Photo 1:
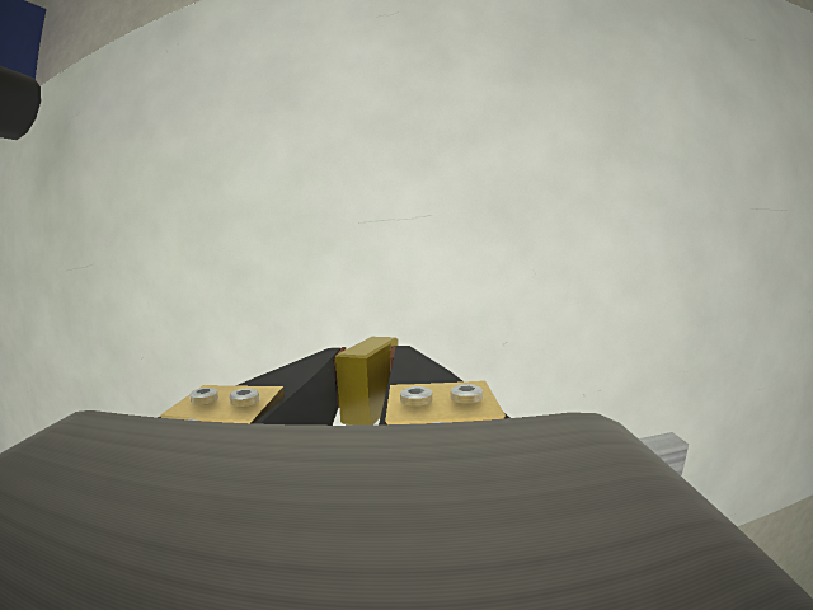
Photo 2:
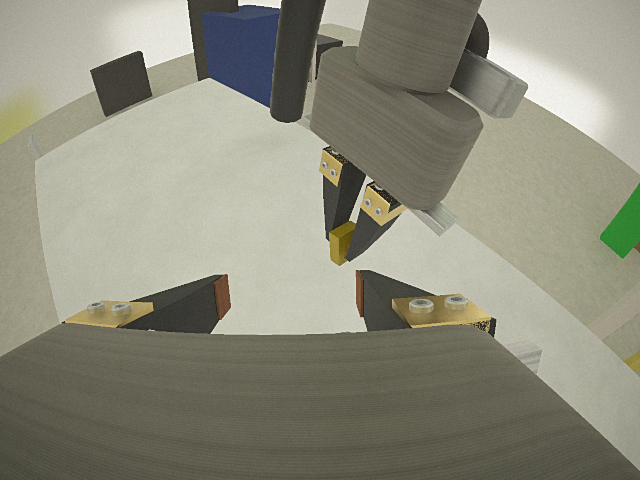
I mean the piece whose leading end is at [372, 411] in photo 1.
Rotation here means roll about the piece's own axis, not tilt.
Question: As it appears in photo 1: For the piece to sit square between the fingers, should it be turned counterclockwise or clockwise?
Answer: Counterclockwise
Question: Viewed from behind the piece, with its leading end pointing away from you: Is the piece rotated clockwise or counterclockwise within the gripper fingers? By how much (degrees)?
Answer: 18.6 degrees clockwise
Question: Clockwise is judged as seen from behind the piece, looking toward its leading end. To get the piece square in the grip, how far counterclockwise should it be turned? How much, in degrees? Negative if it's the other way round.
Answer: 18.6
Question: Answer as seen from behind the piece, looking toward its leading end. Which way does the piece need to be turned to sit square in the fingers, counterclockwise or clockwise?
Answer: Counterclockwise
